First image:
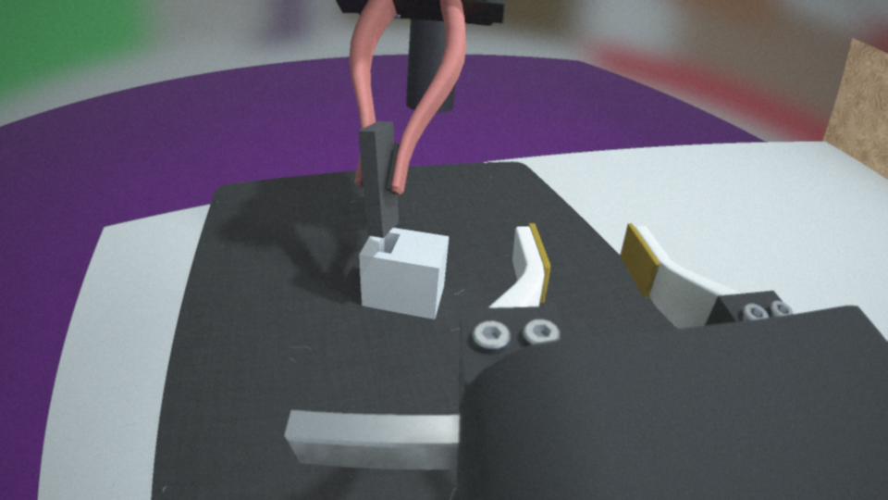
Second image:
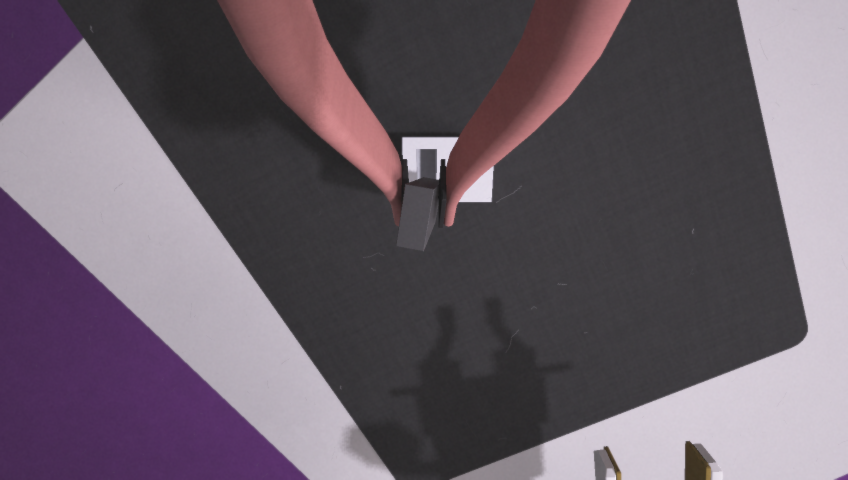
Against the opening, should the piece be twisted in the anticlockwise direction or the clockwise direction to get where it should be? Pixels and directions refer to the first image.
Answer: anticlockwise

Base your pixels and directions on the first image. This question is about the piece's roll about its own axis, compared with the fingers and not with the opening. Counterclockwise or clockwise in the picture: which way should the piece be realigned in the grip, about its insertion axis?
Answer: counterclockwise

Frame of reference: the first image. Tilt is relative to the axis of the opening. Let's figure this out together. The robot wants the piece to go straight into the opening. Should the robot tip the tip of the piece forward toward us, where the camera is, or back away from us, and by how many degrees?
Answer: Back away from us, 5 degrees.

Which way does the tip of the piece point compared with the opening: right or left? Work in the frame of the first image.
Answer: Right

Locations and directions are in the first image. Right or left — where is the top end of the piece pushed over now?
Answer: It is pushed over to the left.

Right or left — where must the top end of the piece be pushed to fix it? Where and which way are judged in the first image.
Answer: It must be pushed to the right.

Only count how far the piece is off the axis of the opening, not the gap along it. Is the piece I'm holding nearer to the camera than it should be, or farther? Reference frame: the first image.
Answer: It's nearer than it should be.

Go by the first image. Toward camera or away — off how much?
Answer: 11.6 mm toward the camera.

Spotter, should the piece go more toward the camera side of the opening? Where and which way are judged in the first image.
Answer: No

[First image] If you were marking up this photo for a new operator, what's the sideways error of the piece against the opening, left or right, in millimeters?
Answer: Left, 2.0 mm

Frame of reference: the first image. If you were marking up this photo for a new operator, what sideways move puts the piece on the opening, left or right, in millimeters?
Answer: Right, 2.0 mm

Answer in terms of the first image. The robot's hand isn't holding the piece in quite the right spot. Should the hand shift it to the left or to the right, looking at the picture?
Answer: It should shift it to the right.
